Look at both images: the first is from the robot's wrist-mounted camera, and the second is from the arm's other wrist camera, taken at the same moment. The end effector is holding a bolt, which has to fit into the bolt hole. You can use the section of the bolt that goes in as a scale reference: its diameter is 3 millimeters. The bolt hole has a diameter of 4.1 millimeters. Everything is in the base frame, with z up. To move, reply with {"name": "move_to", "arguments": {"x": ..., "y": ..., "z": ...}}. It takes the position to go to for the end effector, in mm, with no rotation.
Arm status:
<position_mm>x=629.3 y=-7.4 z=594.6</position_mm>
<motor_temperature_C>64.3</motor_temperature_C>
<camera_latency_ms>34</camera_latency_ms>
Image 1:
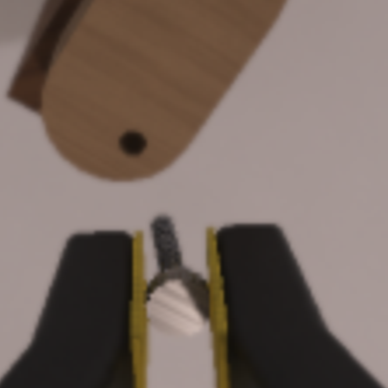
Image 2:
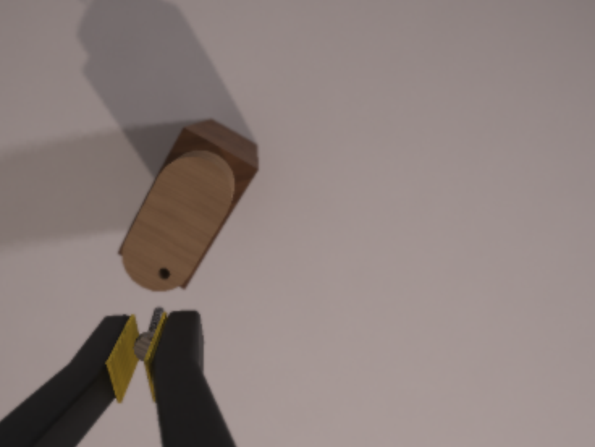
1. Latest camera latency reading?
34 ms
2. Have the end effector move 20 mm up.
{"name": "move_to", "arguments": {"x": 629.3, "y": -7.4, "z": 614.6}}
